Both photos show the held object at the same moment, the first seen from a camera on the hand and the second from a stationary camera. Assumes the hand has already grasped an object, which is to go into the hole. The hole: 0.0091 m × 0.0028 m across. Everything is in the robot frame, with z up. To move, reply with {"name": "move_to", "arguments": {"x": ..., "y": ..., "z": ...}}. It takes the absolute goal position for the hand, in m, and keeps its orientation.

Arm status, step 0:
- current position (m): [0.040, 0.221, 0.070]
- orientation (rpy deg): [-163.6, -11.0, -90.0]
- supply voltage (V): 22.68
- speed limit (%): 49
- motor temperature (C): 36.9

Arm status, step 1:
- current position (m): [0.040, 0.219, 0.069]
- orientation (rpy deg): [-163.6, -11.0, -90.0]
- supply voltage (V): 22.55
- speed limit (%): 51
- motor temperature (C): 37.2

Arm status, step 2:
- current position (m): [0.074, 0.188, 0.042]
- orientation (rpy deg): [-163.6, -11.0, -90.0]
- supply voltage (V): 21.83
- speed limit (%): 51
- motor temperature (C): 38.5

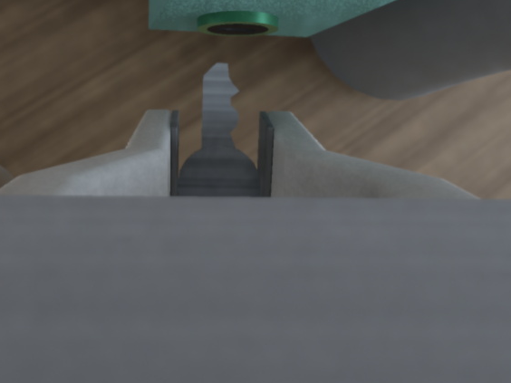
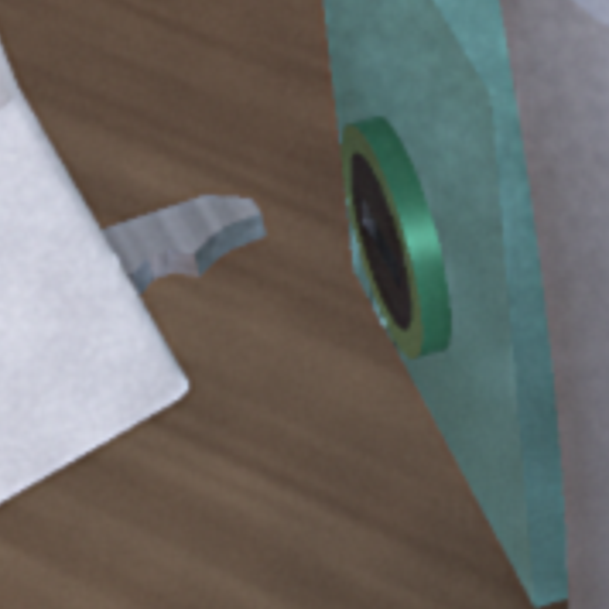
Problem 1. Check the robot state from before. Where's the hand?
[0.074, 0.188, 0.042]
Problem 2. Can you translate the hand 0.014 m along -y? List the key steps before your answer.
Now at [0.074, 0.188, 0.042]
Move by [0.000, -0.014, 0.000]
x: 0.074 + 0.000 = 0.074
y: 0.188 - 0.014 = 0.174
z: 0.042 + 0.000 = 0.042
So: {"name": "move_to", "arguments": {"x": 0.074, "y": 0.174, "z": 0.042}}
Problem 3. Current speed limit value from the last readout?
51%
